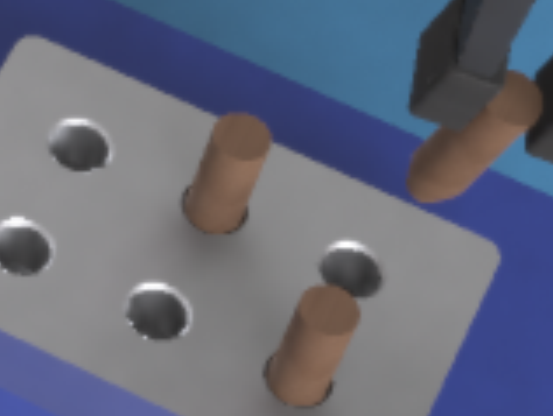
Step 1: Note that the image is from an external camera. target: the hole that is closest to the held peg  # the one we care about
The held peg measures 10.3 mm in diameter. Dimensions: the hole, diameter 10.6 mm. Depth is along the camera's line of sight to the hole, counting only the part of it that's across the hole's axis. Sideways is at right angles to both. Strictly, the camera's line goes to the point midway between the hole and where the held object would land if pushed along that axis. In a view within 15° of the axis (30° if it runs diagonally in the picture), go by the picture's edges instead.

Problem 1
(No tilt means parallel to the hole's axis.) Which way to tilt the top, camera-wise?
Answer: Away from the camera.

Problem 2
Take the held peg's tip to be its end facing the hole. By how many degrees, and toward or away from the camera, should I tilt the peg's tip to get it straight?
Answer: 4.7 degrees, toward the camera.

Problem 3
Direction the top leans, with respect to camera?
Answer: Toward the camera.

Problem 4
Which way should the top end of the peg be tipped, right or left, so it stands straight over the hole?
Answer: It should be tipped left.

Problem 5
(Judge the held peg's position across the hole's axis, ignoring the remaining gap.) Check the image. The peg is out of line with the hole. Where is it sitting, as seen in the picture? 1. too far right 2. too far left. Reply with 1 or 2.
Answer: 1

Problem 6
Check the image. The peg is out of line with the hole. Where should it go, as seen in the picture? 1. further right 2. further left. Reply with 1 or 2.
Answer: 2
